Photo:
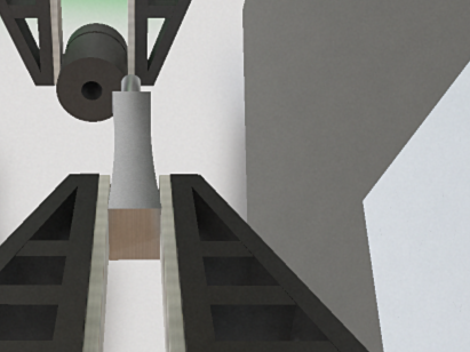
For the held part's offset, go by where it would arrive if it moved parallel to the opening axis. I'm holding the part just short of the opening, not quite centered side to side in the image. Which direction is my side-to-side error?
Rightward.

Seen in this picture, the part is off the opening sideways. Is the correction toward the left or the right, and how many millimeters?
Toward the left, 8.6 mm

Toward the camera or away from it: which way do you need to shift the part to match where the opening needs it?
Away

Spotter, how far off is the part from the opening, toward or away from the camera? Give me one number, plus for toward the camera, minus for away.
+3.0 mm
